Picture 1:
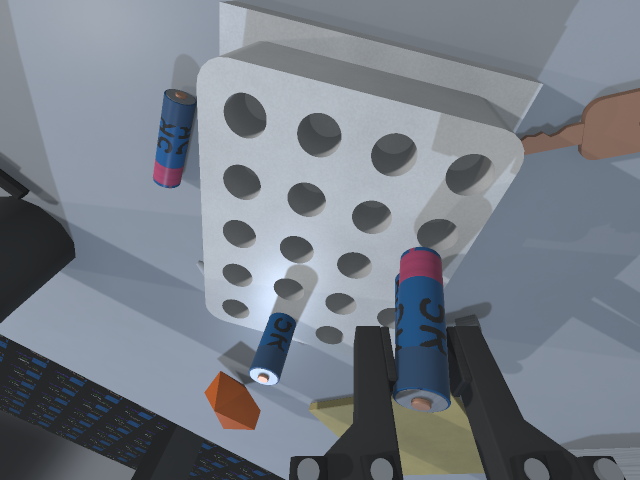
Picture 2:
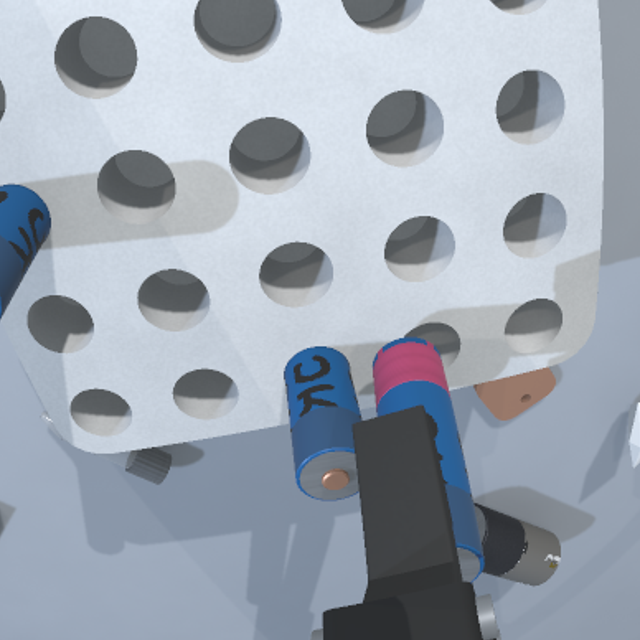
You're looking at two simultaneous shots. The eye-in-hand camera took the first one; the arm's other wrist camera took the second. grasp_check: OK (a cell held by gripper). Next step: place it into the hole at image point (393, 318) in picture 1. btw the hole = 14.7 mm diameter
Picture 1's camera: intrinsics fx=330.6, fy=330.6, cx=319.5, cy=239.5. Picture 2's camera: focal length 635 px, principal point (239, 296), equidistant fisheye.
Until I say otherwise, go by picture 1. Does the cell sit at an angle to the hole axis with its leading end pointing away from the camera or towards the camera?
Towards
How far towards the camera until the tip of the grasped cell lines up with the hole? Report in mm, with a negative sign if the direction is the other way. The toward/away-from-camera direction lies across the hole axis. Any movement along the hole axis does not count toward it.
-42.3
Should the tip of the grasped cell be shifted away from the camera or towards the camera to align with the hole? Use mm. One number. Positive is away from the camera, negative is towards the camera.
42.3
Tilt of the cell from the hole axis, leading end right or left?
Right
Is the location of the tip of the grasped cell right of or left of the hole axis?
Right
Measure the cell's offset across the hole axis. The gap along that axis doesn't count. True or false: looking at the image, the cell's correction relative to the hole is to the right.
False
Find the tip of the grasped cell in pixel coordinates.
(420, 260)
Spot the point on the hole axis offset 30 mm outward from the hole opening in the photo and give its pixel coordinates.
(392, 378)
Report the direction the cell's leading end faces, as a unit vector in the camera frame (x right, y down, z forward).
[0.21, -0.68, 0.70]
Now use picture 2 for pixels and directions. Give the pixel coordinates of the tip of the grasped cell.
(406, 364)
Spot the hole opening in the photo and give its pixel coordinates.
(205, 395)
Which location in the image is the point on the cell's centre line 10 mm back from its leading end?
(412, 396)
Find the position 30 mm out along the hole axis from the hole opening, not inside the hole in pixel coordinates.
(200, 497)
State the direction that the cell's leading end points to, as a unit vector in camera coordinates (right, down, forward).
[0.10, -0.53, 0.84]
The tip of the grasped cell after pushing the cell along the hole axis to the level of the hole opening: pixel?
(398, 340)
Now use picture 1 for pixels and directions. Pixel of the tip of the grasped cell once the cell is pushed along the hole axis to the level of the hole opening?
(419, 245)
